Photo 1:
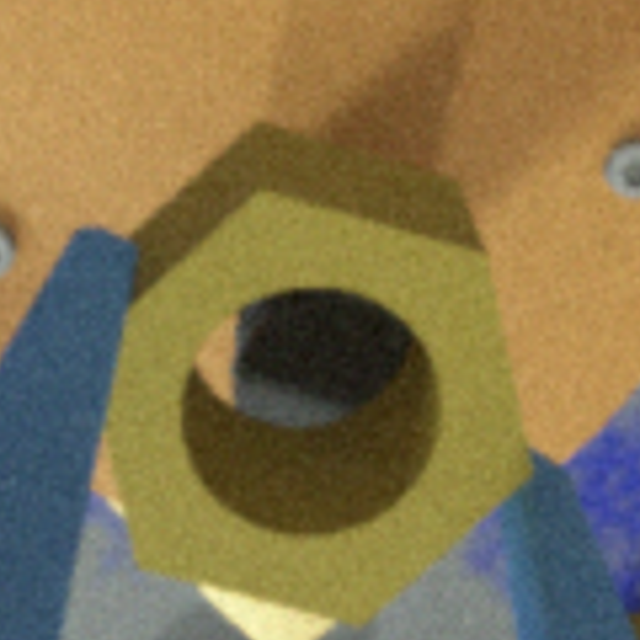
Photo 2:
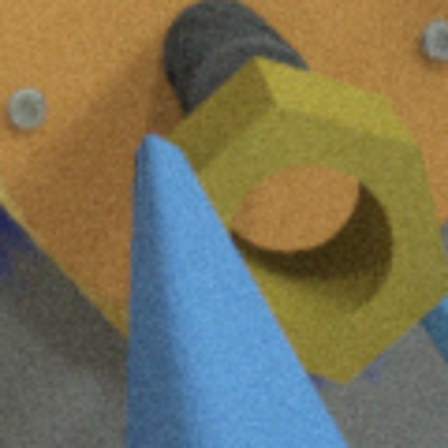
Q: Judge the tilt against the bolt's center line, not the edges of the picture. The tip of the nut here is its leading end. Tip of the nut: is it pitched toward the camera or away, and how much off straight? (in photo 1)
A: Away, 6.0°

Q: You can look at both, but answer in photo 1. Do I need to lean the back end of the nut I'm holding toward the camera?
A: No.

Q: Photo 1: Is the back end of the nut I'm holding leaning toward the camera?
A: Yes.

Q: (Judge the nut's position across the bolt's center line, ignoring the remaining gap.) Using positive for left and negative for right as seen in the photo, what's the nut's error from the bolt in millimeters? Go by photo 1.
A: +3.1 mm

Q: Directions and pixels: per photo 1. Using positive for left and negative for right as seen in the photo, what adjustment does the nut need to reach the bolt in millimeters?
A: -3.1 mm

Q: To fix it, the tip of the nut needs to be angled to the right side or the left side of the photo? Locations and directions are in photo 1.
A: It needs to be angled to the right side.

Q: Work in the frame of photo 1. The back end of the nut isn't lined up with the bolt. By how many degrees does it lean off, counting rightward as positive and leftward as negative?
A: +3.2°

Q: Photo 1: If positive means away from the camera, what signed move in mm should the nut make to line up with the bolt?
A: +9.6 mm

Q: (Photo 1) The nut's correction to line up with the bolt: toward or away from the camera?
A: Away
